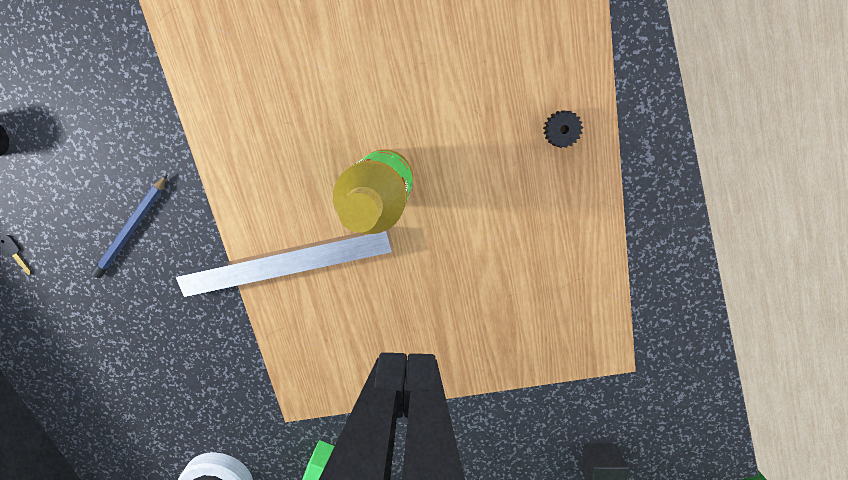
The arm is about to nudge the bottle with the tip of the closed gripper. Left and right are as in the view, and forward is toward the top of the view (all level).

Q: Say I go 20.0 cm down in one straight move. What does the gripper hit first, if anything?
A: Nothing
